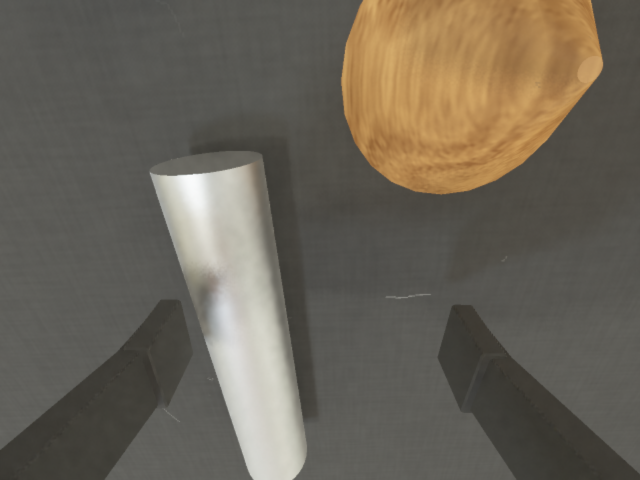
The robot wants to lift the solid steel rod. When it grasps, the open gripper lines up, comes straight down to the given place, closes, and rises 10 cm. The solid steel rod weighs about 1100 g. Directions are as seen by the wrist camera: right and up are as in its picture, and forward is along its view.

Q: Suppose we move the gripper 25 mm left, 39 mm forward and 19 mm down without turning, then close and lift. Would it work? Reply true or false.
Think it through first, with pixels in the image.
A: Open fingertips: (172, 344) and (359, 347)
Their height above the table: 8 mm
Way in: clear.
The fingers overlap it by 26 mm from their tips.
Width at the pads: 35 mm
Once gripped, the pads press on it about 5° from head-on.
Weight: about 1100 g
Center of mass: (252, 347), 9 mm horizontally from the middle of where it's gripped
The pads can hold that.
Answer: true

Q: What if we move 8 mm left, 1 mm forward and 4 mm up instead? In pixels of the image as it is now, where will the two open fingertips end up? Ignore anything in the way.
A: (168, 315) and (420, 319)

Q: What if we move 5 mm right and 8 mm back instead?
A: (192, 335) and (470, 340)

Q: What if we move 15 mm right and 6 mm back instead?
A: (226, 333) and (495, 337)
